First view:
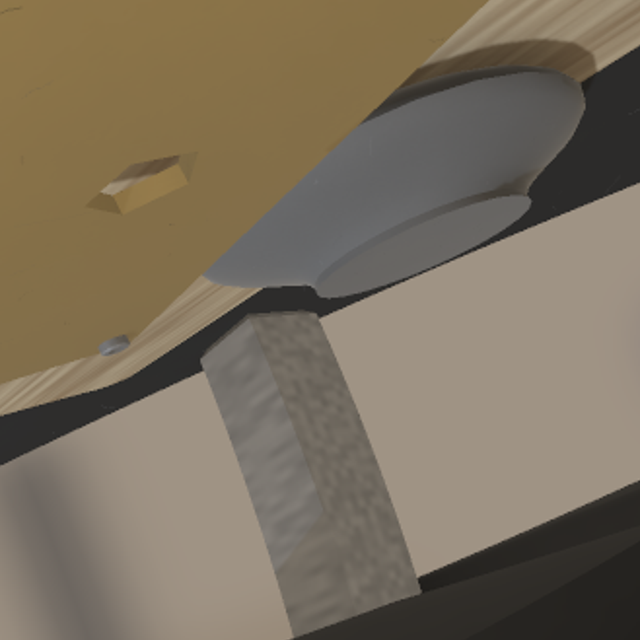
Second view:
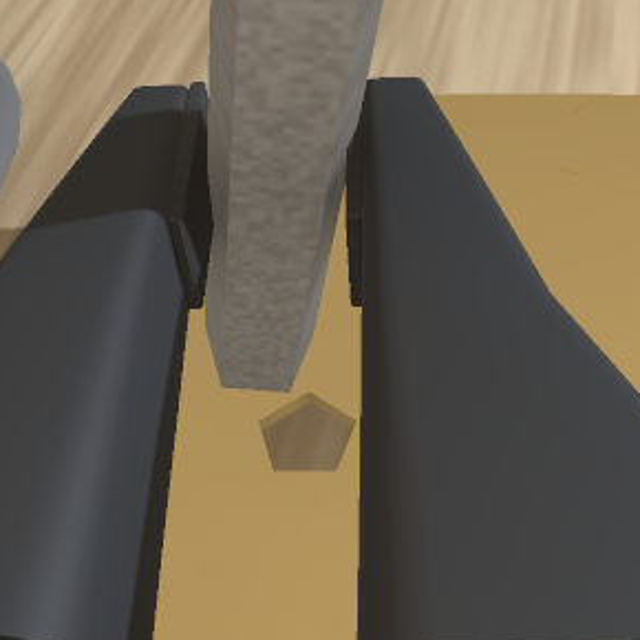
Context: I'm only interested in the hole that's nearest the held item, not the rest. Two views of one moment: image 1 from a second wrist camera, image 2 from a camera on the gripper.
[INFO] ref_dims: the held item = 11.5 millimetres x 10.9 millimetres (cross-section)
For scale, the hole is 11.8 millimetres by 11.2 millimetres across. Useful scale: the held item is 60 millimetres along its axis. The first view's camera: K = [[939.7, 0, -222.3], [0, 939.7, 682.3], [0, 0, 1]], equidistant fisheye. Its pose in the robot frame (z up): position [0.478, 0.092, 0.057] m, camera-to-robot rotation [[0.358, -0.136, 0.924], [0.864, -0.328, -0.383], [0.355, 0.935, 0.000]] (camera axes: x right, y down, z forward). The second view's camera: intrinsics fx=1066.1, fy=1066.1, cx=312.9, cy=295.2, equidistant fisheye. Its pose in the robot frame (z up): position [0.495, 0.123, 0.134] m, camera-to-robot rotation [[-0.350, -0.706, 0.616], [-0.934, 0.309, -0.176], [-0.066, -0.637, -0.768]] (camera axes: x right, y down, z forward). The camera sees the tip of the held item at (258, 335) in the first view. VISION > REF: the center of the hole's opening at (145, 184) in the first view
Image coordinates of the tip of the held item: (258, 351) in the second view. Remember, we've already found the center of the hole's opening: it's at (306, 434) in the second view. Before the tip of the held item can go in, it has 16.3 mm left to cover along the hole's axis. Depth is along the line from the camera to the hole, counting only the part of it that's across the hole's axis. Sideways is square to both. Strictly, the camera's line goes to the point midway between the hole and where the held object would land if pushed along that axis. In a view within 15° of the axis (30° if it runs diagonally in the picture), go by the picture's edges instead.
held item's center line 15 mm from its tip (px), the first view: (317, 490)
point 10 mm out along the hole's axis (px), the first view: (194, 280)
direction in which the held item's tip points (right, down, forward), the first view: [-0.19, -0.96, 0.19]
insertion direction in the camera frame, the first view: [-0.35, -0.93, 0.00]
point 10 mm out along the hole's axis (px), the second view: (300, 386)
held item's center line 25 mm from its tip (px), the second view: (271, 227)
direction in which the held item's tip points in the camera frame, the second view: [-0.09, 0.47, 0.88]
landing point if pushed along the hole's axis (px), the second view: (272, 433)
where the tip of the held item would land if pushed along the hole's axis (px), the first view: (179, 178)
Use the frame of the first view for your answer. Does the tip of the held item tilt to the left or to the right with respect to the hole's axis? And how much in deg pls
1° right
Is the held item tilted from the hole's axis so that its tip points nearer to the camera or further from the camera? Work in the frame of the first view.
further
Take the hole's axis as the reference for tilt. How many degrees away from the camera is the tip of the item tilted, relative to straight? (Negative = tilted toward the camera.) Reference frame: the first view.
15°
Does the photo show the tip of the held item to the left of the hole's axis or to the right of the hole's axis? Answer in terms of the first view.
right
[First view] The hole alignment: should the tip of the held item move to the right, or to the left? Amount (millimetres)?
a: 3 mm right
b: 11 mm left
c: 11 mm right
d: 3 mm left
d
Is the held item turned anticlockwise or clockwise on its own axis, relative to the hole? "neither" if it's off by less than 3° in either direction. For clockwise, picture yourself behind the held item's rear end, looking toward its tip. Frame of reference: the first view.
neither
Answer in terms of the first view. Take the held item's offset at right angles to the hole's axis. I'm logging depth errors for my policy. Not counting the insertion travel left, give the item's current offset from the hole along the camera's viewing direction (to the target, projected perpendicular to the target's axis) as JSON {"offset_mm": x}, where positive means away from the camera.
{"offset_mm": 2}
